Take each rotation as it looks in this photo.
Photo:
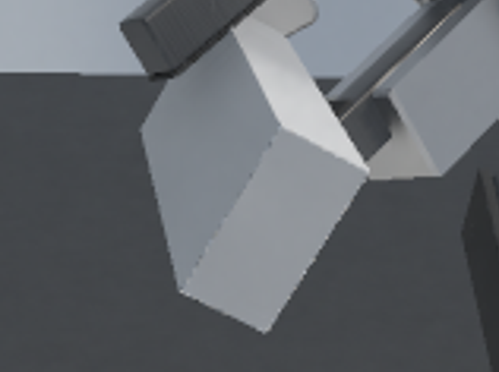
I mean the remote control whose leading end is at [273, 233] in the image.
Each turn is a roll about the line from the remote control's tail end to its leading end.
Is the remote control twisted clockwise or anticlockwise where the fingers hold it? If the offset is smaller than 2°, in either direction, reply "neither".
anticlockwise
